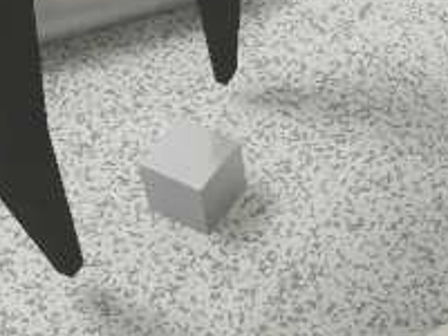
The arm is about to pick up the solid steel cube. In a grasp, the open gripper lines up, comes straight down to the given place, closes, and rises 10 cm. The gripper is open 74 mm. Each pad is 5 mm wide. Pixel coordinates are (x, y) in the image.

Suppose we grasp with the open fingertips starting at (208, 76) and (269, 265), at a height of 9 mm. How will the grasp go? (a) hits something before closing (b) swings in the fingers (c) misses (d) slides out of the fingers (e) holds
d
